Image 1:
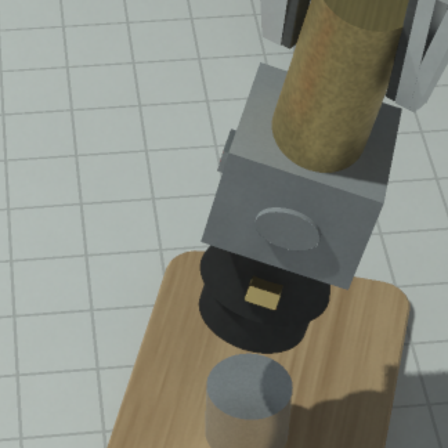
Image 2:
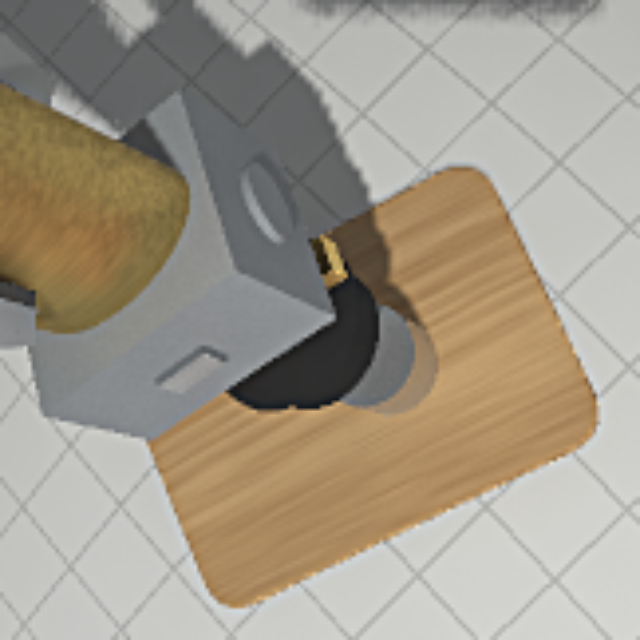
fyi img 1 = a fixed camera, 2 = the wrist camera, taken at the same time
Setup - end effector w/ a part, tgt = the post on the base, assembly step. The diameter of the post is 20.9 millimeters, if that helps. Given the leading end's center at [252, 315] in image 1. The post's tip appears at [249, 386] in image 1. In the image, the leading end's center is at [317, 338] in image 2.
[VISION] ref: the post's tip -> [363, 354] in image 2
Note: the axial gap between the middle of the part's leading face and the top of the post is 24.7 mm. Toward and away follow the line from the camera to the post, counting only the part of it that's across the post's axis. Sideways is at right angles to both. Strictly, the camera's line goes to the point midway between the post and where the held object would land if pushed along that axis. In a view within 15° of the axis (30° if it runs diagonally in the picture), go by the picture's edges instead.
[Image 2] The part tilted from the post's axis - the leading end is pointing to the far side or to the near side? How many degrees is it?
14 degrees to the near side

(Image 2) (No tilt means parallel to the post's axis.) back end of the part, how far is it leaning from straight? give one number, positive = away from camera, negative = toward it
+14°
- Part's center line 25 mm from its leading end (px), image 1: [282, 232]
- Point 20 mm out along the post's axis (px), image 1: [253, 331]
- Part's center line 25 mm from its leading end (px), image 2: [229, 301]
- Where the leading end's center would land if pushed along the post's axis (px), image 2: [363, 357]
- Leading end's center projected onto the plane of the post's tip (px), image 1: [247, 384]
